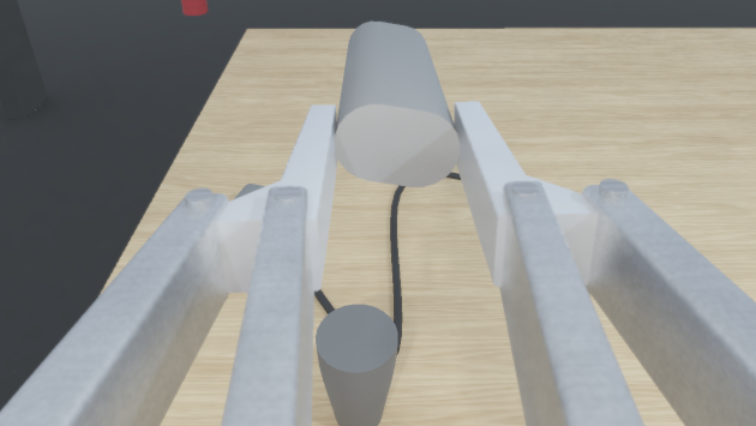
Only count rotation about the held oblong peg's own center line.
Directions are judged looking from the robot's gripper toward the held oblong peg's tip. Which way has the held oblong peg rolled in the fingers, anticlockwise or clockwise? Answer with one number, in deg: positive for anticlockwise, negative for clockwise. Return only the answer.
-11
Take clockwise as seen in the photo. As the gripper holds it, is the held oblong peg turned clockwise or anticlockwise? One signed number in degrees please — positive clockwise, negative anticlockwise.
11
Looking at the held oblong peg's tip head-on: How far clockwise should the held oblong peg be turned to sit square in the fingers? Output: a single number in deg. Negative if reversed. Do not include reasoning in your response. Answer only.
11
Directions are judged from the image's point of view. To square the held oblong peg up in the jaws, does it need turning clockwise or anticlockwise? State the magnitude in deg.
11 degrees anticlockwise
